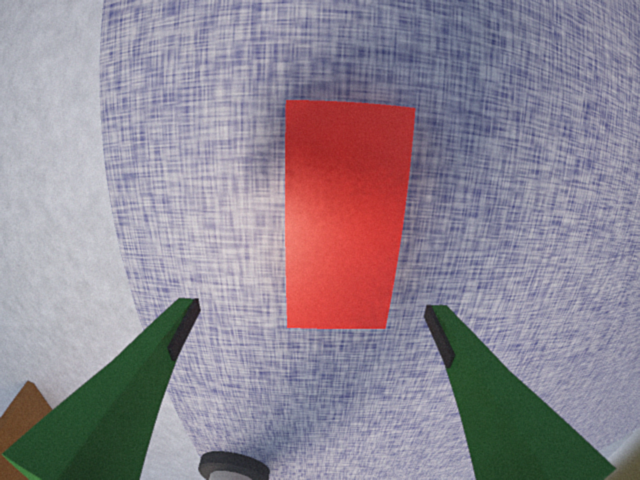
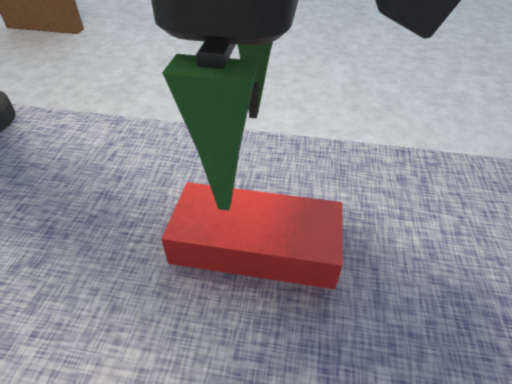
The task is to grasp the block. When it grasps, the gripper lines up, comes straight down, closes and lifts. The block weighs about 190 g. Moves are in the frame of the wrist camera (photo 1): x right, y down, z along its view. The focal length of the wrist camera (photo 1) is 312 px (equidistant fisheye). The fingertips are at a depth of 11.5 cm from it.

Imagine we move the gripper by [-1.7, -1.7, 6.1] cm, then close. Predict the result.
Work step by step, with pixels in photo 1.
Open fingertips: [211, 253] and [362, 258]
Their height above the table: 1.3 cm
Way in: a finger hits the block at [369, 267].
Answer: A finger hits the block on the way in.

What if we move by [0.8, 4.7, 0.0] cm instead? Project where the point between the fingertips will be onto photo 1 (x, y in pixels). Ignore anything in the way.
[332, 417]

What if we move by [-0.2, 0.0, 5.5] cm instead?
[311, 287]
